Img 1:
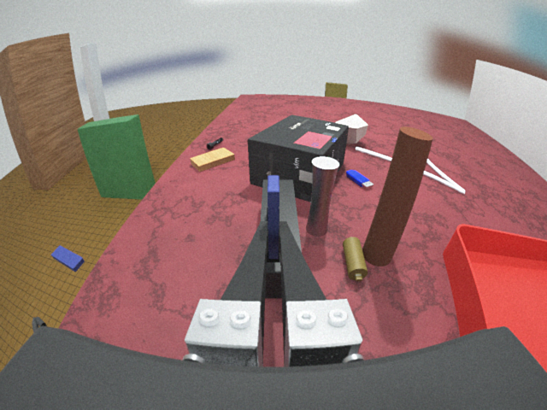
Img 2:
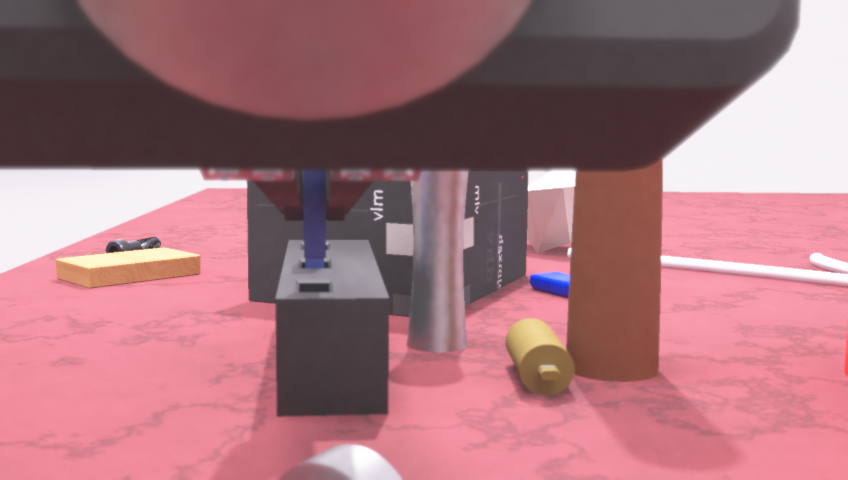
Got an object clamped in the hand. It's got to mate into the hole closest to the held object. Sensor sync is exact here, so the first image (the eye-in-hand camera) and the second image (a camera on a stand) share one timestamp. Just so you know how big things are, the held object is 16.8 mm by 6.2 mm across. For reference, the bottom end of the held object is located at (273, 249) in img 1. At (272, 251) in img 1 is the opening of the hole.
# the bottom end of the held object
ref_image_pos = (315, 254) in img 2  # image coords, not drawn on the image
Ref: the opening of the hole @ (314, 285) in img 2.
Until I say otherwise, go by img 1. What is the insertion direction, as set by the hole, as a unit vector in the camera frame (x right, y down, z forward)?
[0.00, 0.80, 0.60]

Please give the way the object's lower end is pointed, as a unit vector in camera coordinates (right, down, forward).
[0.00, 0.80, 0.60]

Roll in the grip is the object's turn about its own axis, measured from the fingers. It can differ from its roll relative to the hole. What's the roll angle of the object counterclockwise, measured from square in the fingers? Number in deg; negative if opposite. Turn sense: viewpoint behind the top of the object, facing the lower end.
0

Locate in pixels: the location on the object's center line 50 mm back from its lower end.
(273, 187)

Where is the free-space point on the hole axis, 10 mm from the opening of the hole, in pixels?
(272, 241)

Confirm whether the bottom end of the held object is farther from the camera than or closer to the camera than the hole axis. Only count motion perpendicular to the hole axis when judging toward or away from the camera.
Closer

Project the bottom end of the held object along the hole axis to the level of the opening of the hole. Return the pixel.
(273, 260)

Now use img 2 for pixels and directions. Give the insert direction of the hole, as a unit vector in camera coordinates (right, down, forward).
[-0.01, 0.99, 0.13]

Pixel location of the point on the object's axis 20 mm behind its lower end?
(314, 185)

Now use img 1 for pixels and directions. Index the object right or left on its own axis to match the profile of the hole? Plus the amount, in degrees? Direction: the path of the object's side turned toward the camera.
0 deg

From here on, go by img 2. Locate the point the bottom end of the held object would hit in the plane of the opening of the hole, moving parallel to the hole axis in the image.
(315, 291)

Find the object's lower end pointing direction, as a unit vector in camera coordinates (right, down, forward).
[-0.01, 0.99, 0.13]
